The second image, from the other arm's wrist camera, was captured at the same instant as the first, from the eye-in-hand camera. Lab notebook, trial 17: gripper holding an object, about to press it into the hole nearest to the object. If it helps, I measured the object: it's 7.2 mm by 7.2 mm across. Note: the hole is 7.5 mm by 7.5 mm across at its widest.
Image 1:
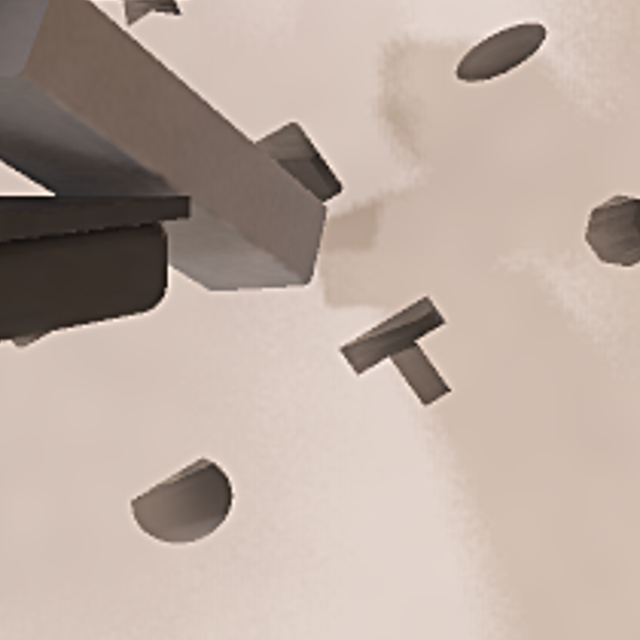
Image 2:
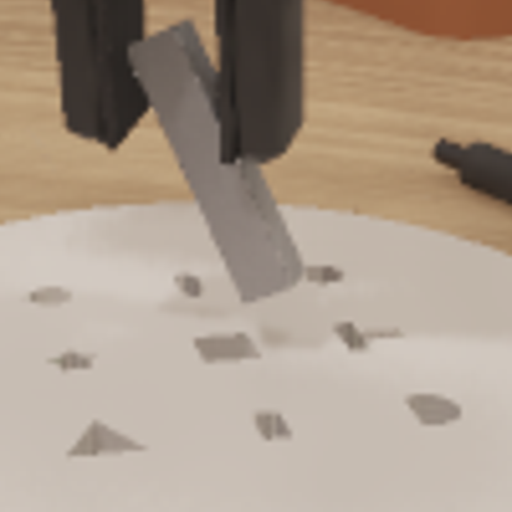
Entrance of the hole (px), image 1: (280, 177)
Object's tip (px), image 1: (268, 246)
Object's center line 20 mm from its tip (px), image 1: (122, 139)
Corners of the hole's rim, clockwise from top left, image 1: (213, 165), (295, 119), (345, 190), (264, 236)
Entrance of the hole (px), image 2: (226, 347)
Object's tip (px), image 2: (275, 287)
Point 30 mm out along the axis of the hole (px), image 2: (230, 120)
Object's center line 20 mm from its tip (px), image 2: (209, 142)
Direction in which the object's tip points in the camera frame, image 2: [0.43, 0.88, 0.22]
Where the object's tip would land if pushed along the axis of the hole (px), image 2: (273, 343)
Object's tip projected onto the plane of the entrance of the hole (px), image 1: (322, 236)
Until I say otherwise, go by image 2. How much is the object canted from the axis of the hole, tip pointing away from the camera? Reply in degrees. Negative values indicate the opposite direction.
-10.9
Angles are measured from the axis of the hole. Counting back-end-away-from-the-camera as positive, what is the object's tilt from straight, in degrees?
10.9 degrees
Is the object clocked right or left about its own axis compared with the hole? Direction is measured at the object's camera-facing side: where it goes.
Left
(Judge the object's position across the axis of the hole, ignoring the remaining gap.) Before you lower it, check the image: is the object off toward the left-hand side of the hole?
No
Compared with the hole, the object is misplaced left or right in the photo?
Right
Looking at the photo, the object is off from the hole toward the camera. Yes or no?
No
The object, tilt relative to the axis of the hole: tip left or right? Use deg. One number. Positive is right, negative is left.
+25.7
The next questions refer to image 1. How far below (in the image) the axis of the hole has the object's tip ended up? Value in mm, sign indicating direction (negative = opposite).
+5.7
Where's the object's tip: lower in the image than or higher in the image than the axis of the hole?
Lower
